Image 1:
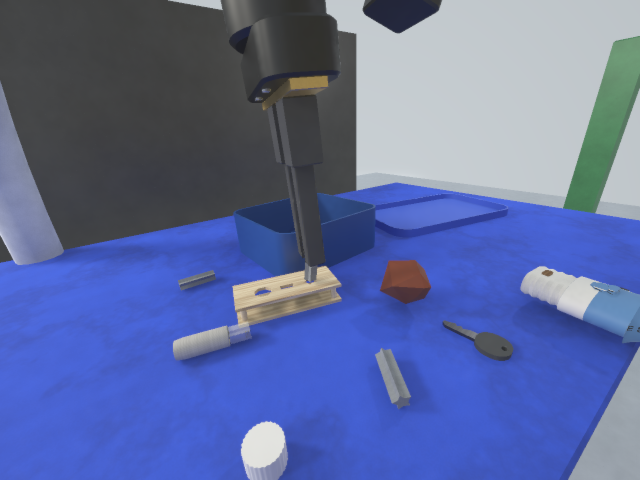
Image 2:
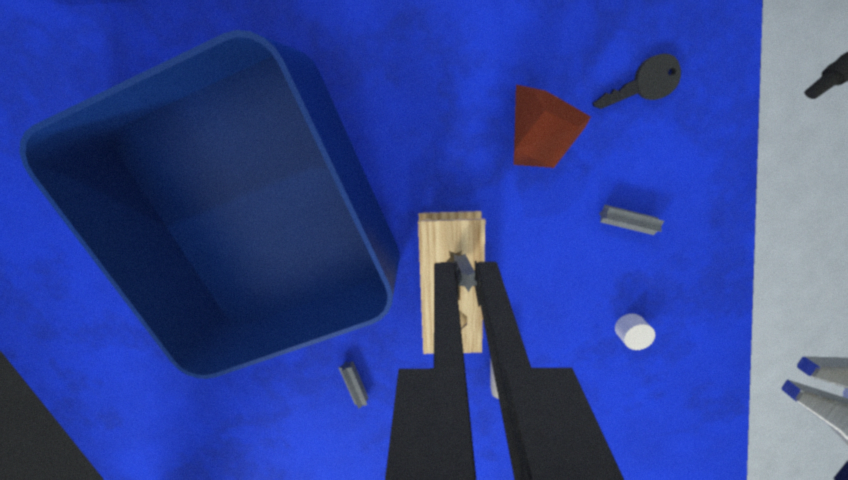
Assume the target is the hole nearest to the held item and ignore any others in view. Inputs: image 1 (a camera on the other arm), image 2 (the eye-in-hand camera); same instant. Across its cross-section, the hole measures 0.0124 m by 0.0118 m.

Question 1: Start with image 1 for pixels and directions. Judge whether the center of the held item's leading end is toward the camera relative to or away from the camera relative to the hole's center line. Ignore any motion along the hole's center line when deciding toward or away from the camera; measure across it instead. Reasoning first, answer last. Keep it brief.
Image 1: leading end at (310, 278), hole at (309, 280)
Image 2: leading end at (459, 261), hole at (455, 258)
Let g be the gap along the axis, d the offset away from image 1's camera, and s the offset to the right in image 1
s ≈ 0.4 mm
In image 1 it looks 1.8 mm out along the axis: 0.86 g + 0.51 d = 1.8
In image 2 it looks 1.9 mm across the axis (right is positive): -0.91 d + 0.42 s = 1.9
Solving: g = 3.2 mm, d = -1.9 mm
Answer: Toward
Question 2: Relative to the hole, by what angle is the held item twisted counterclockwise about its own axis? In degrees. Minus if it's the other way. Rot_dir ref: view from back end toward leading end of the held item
0
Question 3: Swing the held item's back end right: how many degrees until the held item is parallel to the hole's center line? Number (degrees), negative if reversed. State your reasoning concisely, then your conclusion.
Leading end at (310, 278)
10 mm back along its center line: (310, 268)
If it were straight, that would be at (309, 268)
The difference has a component of 1.5 px right
At about 1.14 px/mm, that's 1.5 / 1.14 = 1.3 mm
Its back end leans asin(1.3 / 10) = 7° that way, so its leading end points left
Answer: -7
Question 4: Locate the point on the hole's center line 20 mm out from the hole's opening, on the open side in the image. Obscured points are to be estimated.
(308, 261)
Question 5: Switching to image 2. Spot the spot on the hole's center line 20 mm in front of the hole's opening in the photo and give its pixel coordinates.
(458, 273)
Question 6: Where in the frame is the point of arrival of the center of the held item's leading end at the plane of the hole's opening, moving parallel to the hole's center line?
(459, 259)
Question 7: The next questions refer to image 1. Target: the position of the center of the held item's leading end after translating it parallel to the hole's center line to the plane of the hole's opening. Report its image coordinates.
(310, 282)
